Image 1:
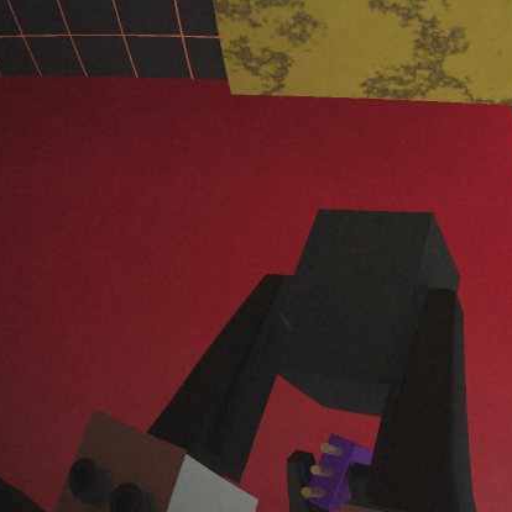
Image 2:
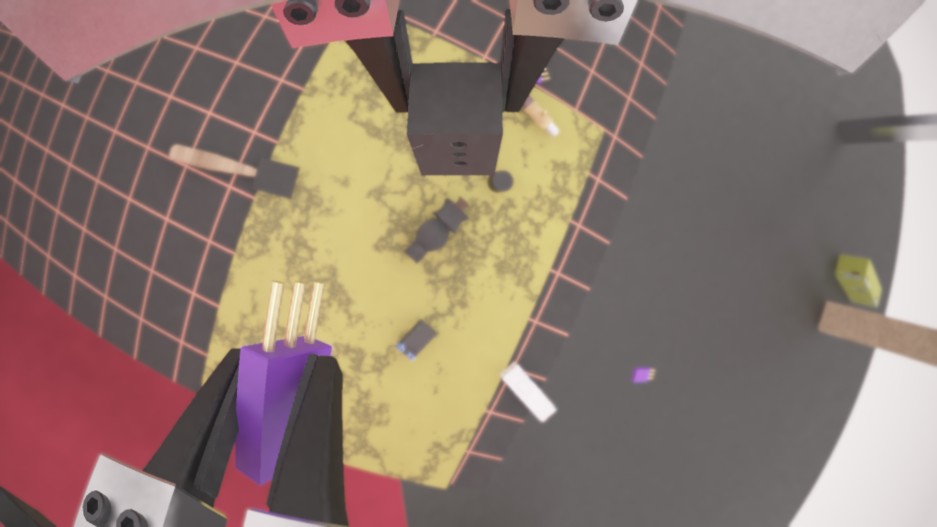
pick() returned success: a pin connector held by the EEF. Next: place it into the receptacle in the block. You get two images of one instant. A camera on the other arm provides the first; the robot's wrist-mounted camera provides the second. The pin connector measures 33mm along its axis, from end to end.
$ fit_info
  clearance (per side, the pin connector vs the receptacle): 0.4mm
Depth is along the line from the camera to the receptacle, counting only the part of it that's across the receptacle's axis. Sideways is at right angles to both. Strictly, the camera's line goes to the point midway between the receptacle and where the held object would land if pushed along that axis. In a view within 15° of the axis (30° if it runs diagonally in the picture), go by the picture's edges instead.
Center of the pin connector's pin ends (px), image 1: (315, 469)
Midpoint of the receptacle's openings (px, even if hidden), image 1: (395, 349)
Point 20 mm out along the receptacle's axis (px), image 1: (434, 392)
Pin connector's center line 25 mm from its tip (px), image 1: (345, 473)
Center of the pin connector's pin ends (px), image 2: (300, 282)
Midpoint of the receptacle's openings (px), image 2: (459, 155)
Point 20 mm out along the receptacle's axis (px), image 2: (458, 252)
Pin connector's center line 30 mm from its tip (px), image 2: (279, 446)
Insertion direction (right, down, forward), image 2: [0.00, -0.99, 0.10]
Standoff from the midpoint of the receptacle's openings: 27.1 mm
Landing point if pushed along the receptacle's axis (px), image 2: (315, 122)
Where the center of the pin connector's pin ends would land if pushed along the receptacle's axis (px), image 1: (232, 430)
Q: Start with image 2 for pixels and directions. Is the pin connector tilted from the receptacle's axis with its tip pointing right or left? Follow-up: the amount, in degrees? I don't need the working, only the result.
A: Right, 11°
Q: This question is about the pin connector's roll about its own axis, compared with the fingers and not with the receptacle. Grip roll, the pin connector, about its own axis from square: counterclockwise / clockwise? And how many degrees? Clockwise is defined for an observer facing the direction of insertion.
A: Counterclockwise, 16°
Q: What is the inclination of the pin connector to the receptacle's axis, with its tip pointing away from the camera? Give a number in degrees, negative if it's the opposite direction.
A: -10
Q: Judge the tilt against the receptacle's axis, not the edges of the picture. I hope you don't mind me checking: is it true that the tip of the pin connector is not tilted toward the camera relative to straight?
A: No
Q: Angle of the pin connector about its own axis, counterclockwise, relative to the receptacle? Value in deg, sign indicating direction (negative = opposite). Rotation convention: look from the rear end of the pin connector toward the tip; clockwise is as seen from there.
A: 15
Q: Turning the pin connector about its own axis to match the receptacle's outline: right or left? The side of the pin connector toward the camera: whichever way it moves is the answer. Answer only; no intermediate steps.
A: Right
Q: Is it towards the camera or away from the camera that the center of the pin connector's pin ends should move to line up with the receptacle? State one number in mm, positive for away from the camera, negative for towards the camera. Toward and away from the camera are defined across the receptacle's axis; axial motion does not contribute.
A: 11.8
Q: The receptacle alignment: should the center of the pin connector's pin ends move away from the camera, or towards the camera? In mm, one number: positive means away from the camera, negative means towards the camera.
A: 11.8
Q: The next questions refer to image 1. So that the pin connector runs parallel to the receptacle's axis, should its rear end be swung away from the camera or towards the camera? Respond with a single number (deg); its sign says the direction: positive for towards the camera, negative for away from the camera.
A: 15
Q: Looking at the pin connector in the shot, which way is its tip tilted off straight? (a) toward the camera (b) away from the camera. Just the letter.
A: a
